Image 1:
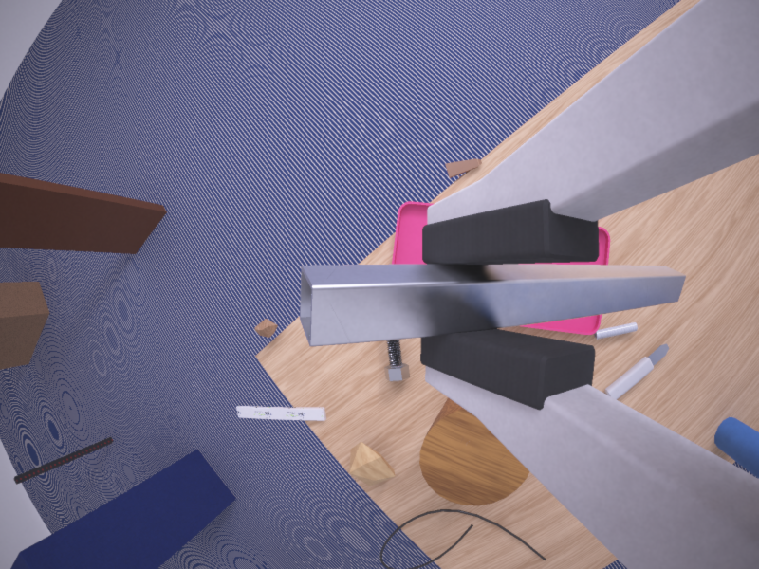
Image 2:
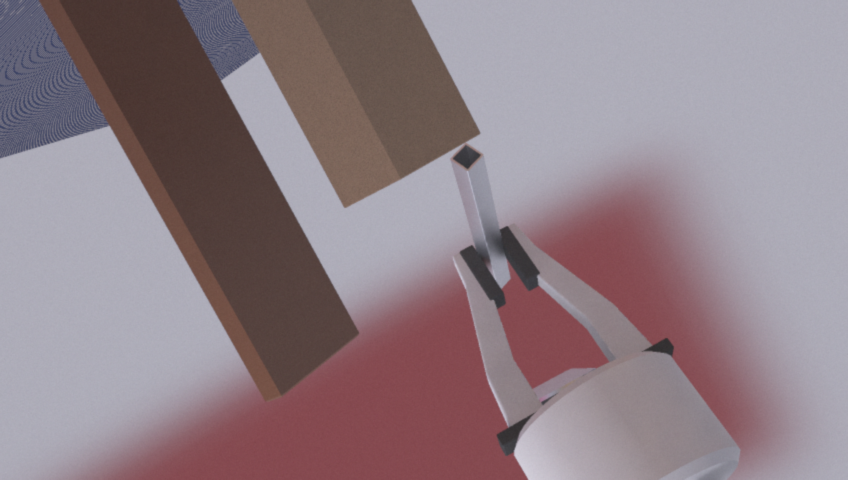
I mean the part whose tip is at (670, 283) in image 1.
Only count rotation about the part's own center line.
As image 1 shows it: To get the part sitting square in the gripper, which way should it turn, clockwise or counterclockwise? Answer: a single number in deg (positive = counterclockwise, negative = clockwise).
+20
